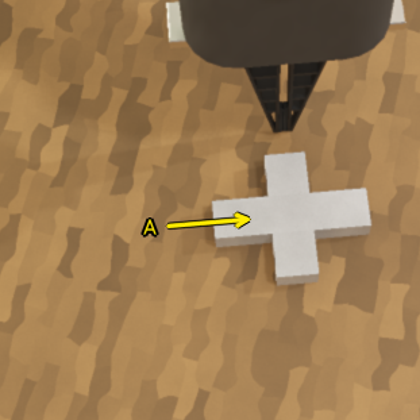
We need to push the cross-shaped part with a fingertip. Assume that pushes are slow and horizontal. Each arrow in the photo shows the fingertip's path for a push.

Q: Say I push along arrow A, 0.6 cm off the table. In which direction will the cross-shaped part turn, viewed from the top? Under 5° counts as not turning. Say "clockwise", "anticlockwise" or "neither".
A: neither

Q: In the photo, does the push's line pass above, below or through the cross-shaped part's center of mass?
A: Through it

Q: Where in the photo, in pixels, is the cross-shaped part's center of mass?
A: (291, 217)

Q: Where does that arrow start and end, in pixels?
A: From (168, 226) to (247, 219)
